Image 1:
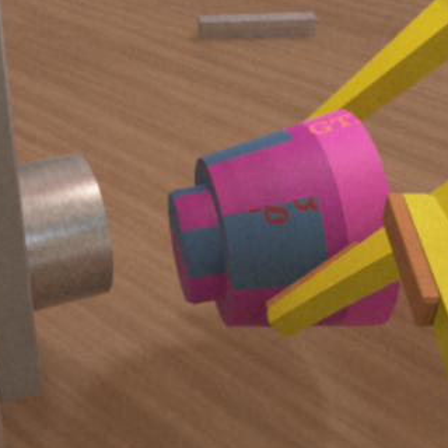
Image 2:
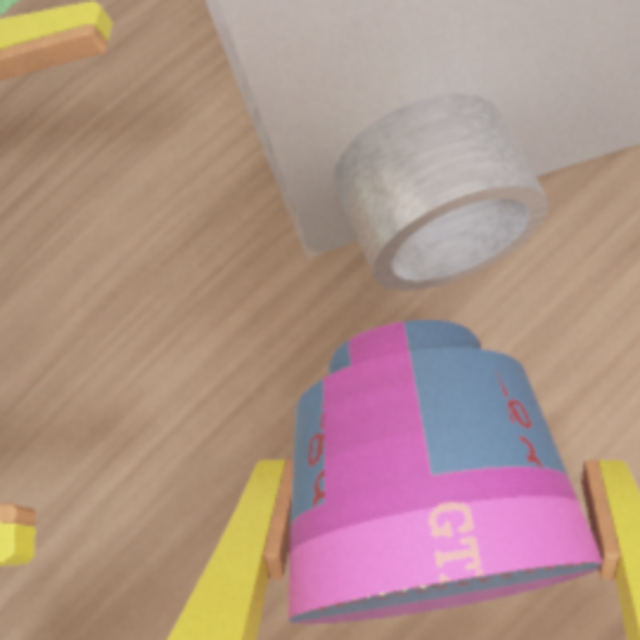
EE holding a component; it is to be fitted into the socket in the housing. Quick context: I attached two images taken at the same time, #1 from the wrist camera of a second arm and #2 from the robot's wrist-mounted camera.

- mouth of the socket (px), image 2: (462, 241)
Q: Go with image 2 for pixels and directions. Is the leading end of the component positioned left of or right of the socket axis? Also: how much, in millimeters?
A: 15 mm left
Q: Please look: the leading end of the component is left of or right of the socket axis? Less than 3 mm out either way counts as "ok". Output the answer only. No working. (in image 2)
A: left
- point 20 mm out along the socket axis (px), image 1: (180, 203)
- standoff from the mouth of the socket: 13 mm
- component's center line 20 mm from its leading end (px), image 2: (426, 484)
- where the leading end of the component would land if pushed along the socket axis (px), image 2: (371, 275)
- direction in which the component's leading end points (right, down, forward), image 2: [-0.17, -0.95, 0.26]
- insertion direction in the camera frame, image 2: [-0.38, -0.91, 0.18]
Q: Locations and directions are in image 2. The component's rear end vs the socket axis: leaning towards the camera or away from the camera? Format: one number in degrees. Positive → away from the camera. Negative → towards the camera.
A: -6
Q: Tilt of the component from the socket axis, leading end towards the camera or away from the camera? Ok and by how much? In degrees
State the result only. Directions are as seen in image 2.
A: 6° away
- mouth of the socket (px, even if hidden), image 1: (89, 223)
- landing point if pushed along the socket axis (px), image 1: (113, 263)
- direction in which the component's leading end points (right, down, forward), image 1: [-0.98, 0.16, -0.10]
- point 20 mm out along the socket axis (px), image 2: (514, 356)
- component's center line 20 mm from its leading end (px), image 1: (278, 230)
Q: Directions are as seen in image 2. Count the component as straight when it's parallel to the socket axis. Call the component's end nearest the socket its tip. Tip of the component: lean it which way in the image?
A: Left
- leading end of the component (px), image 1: (178, 247)
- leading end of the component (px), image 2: (403, 352)
